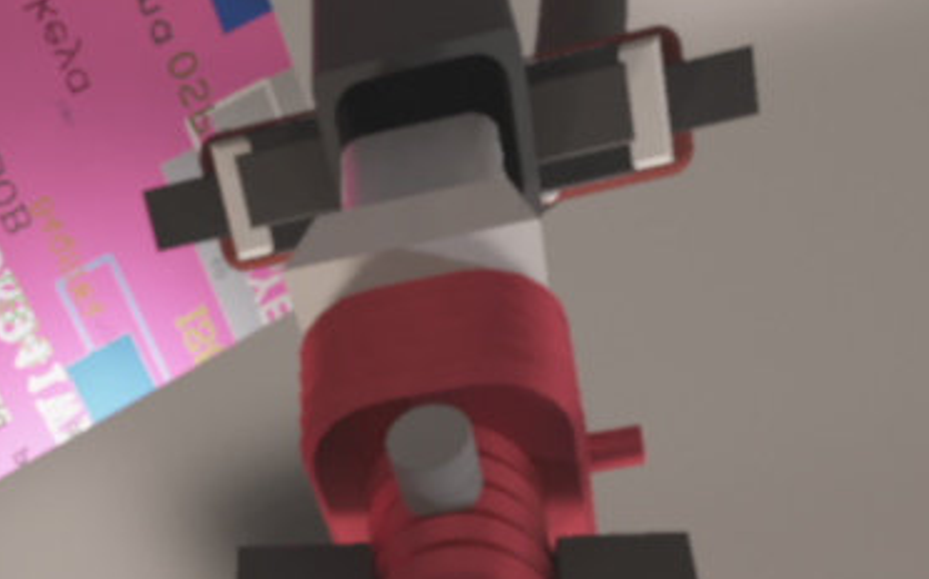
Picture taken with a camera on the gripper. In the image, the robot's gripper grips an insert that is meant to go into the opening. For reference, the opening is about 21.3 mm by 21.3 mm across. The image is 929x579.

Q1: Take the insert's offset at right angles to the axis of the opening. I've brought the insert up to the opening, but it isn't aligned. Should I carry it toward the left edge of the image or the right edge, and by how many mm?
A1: The right edge, 1.0 mm

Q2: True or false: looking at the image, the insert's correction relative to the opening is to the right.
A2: True

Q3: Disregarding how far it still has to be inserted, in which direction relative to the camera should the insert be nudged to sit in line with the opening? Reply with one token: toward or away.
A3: toward

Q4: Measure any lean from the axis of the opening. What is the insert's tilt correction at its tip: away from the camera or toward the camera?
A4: The tip needs 10° away from the camera.
